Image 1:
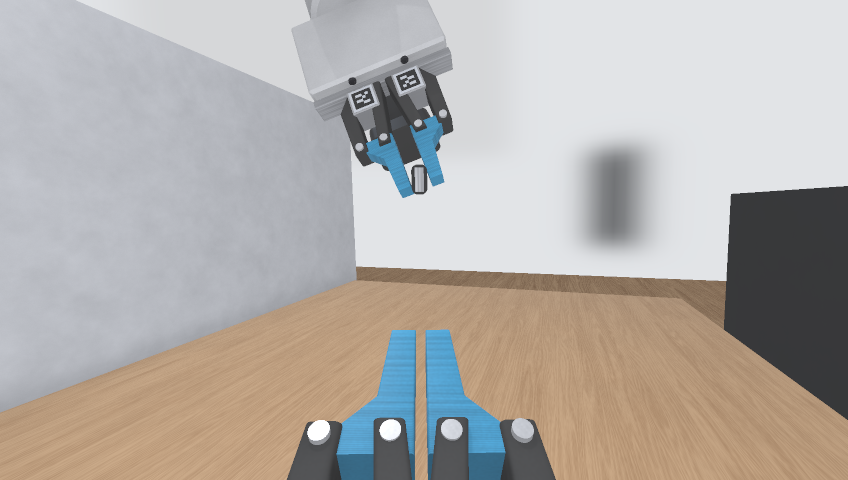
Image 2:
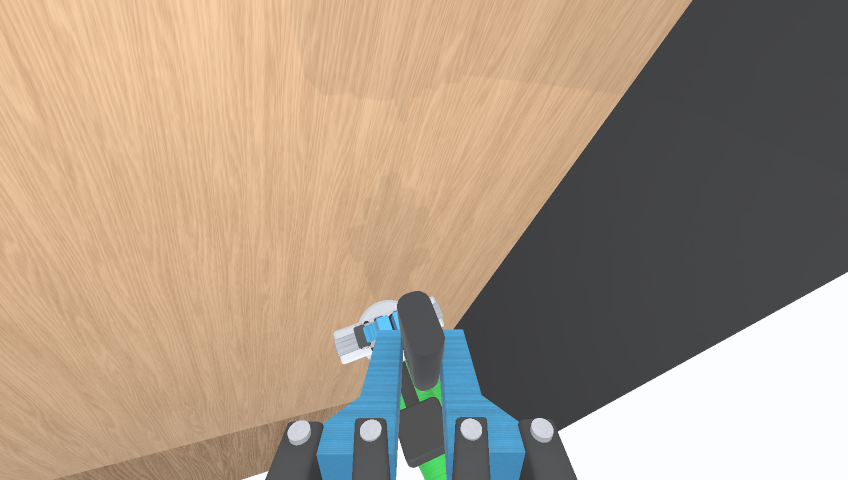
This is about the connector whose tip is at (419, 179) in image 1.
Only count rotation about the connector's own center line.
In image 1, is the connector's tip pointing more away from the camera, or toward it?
Toward
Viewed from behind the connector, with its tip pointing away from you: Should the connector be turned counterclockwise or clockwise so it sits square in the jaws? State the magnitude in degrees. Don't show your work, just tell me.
19 deg clockwise
